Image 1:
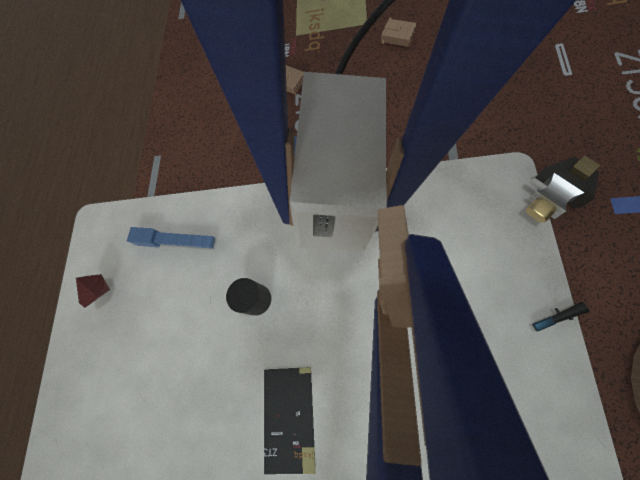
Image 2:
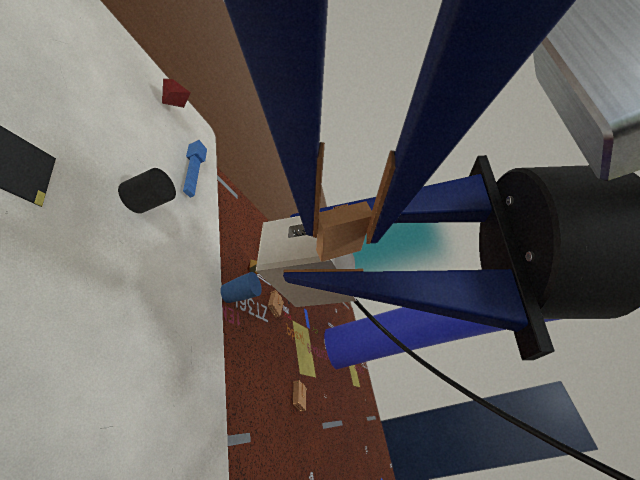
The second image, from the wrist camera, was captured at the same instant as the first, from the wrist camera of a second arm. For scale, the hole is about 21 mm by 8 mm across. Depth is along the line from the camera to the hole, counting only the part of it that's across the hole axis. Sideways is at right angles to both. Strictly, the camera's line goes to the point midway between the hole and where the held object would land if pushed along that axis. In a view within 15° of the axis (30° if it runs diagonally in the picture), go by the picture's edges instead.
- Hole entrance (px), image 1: x=323, y=226
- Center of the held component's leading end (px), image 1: x=395, y=231
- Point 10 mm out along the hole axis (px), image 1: x=321, y=252
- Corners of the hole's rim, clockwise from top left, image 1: x=312, y=214, x=336, y=216, x=332, y=237, x=312, y=236
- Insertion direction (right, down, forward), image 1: [0.06, -0.94, 0.32]
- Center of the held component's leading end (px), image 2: x=338, y=249
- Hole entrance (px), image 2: x=305, y=229
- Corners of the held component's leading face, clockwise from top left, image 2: x=315, y=249, x=355, y=238, x=361, y=250, x=320, y=262
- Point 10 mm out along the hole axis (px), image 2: x=299, y=218
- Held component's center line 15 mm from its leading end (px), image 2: x=342, y=231
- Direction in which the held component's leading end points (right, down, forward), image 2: [-0.06, 0.55, 0.83]
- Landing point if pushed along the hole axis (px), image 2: x=343, y=258
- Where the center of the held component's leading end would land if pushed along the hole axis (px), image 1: x=394, y=206

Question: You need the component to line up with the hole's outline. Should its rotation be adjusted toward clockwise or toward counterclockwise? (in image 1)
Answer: It should be adjusted toward clockwise.

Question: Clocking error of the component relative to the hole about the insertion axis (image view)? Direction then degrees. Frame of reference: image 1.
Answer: CCW 21 deg

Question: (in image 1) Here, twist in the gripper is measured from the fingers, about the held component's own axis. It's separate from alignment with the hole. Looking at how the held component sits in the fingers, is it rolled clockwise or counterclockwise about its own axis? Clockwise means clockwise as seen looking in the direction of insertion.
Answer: Counterclockwise

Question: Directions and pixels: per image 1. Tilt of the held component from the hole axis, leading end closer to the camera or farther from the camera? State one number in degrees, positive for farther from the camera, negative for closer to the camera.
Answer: 21

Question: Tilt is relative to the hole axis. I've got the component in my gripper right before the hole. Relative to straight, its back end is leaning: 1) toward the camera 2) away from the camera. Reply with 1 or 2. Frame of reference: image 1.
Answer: 1

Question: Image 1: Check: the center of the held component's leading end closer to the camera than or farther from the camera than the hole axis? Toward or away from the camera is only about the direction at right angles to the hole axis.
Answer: Closer

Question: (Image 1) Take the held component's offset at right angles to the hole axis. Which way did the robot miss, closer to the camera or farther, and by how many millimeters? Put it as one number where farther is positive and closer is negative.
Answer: -18.1 mm
